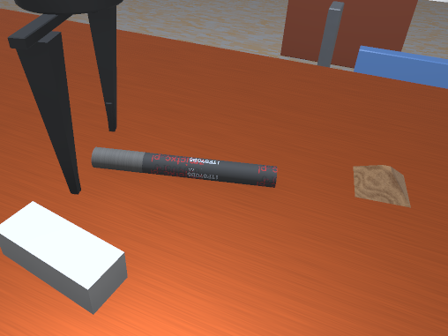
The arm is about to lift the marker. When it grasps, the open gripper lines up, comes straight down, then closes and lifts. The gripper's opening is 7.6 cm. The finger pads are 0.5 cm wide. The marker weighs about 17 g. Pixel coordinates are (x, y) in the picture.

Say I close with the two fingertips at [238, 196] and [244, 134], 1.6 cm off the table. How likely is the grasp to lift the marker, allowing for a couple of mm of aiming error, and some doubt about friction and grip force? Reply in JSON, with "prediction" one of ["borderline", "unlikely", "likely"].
{"prediction": "unlikely"}
